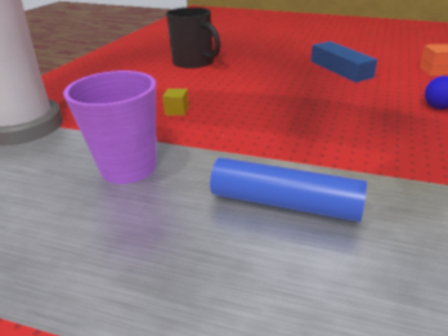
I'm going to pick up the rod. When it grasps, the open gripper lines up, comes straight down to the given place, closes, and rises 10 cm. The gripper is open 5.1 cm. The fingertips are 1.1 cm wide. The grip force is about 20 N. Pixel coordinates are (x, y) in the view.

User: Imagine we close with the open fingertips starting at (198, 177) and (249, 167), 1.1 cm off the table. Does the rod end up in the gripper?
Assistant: No
